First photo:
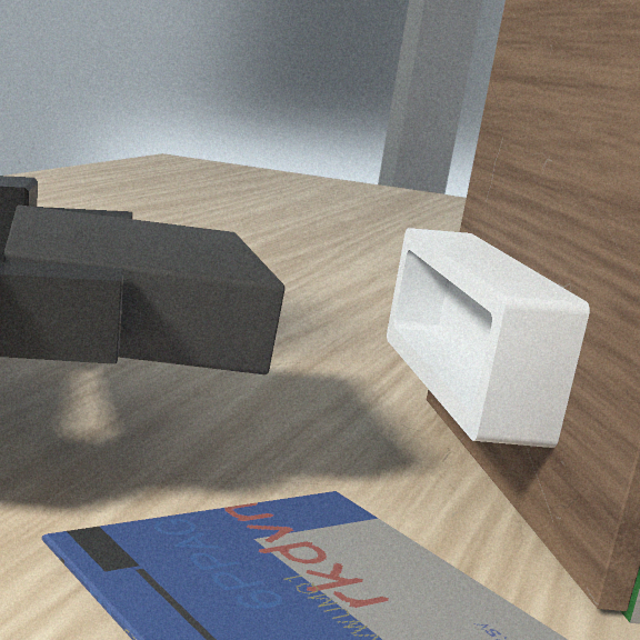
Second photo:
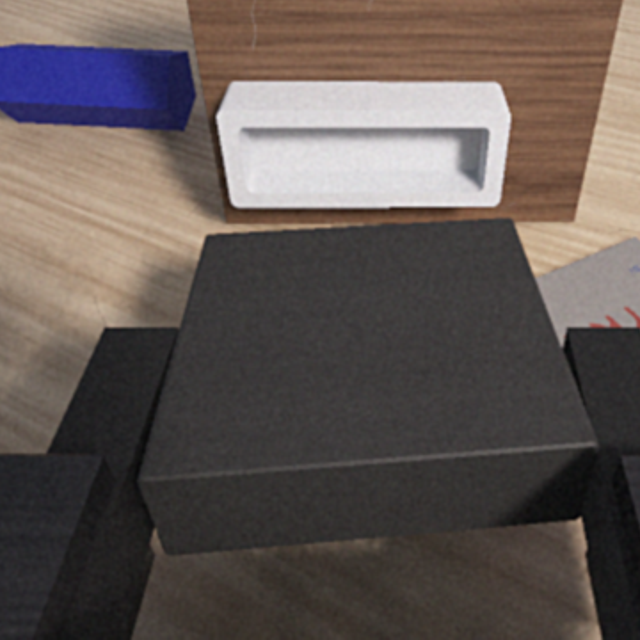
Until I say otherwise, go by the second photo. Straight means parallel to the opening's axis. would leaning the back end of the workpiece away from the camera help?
yes

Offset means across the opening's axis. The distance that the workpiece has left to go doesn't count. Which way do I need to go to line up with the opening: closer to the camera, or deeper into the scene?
Deeper into the scene.

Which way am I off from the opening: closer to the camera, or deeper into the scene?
Closer to the camera.

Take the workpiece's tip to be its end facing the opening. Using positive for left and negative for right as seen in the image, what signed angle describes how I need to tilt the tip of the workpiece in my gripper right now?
-3°

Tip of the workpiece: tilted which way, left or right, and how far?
3° to the left
